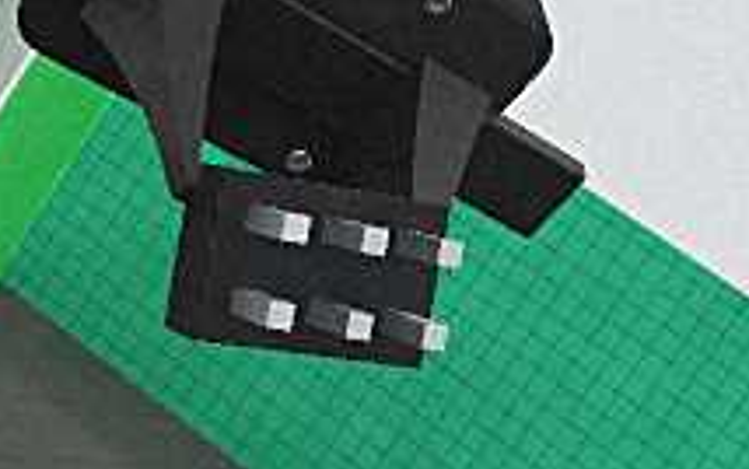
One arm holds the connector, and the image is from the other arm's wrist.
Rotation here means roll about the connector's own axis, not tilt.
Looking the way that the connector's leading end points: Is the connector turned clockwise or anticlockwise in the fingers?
Clockwise

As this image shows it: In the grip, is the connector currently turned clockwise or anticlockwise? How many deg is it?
17° anticlockwise
